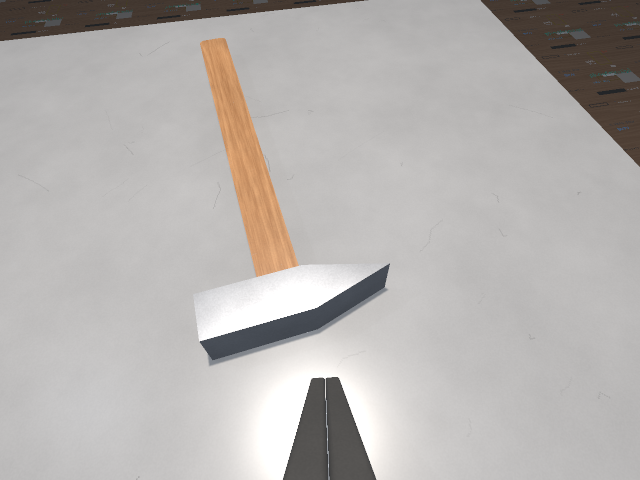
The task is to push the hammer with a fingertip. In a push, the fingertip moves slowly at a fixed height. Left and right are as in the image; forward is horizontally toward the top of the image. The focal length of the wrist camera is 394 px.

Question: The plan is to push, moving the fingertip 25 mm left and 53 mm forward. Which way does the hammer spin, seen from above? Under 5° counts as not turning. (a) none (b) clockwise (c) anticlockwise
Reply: a

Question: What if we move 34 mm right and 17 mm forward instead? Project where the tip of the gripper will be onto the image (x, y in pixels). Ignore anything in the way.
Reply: (405, 343)

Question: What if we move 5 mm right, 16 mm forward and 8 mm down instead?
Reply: (337, 354)

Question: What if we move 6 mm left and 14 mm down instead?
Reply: (310, 395)

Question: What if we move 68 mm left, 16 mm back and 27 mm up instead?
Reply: (113, 413)

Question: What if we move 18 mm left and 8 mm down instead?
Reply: (282, 391)
